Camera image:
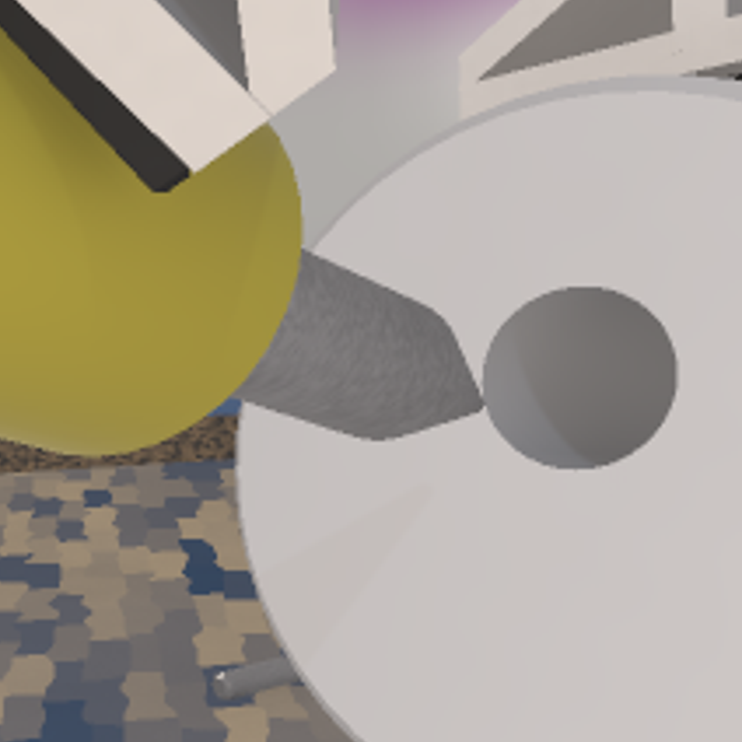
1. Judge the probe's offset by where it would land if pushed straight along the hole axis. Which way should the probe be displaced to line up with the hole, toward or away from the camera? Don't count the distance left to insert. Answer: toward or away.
toward
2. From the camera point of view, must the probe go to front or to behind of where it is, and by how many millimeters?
To front, 2.0 mm
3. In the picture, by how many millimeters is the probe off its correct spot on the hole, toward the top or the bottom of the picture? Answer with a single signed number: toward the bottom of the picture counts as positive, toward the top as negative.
+1.5 mm
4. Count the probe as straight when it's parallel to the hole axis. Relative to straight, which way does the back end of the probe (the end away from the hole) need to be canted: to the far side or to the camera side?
Far side
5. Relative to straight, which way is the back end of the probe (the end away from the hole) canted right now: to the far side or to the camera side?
Camera side
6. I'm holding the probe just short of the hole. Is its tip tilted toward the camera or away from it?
Away from the camera.
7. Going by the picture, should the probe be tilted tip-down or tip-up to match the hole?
tip-up
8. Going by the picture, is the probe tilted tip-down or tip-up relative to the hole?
tip-down
